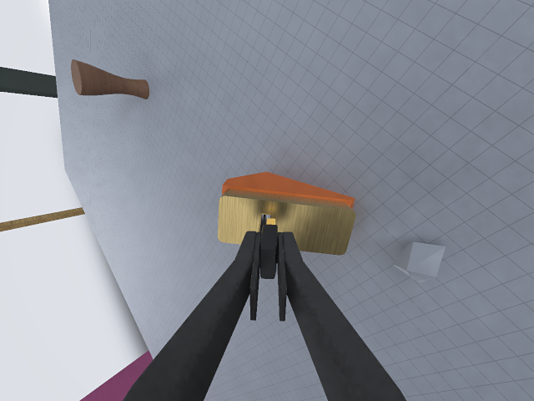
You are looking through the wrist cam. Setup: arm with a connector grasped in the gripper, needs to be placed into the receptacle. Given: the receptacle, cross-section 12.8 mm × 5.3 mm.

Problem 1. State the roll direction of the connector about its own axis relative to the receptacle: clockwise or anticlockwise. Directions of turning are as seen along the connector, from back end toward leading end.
anticlockwise
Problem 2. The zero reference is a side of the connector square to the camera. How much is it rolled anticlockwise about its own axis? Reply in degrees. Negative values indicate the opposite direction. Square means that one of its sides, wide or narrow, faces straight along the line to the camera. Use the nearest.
+3
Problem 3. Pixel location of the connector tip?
[270, 228]
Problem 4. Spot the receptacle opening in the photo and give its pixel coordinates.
[265, 224]
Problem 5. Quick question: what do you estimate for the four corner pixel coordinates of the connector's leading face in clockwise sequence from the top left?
[267, 218], [275, 218], [274, 238], [266, 237]
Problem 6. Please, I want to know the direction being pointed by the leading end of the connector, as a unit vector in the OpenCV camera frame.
[0.04, -0.33, 0.94]
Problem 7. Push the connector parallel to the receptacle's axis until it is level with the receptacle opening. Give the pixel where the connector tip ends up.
[271, 224]
